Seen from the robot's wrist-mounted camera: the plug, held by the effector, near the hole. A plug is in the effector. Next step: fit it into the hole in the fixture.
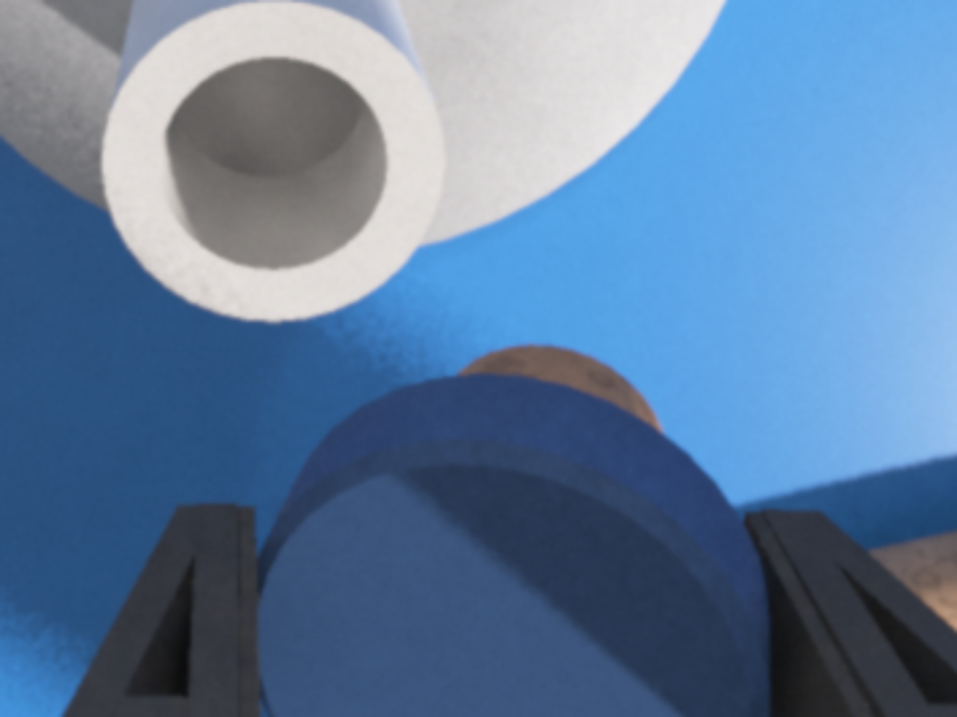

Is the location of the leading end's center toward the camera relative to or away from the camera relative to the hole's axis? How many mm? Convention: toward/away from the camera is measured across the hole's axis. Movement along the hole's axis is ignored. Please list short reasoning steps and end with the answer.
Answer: Leading end at x=546, y=451, hole at x=273, y=165
Gap along the axis ≈ 45.7 mm
Pushed straight in, it lands at x=460, y=202
Its miss has a component of 73.8 px away from the camera
Scale that way ≈ 9.37 px/mm
Offset = 73.8 / 9.37 = 7.9 mm
Answer: Away, 7.9 mm

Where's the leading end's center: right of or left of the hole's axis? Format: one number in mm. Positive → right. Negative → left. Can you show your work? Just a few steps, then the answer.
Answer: Leading end at x=546, y=451, hole at x=273, y=165
Gap along the axis ≈ 45.7 mm
Pushed straight in, it lands at x=460, y=202
Its miss has a component of 175.4 px right
Scale that way ≈ 10.11 px/mm
Offset = 175.4 / 10.11 = 17.3 mm
Answer: 17.3
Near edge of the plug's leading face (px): x=528, y=344
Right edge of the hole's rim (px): x=385, y=142
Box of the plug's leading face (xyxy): [430, 344, 667, 553]
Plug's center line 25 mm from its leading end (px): x=494, y=674
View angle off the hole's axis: 22°
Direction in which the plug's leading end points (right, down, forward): [0.30, -0.28, 0.91]
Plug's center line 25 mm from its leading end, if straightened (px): x=628, y=686
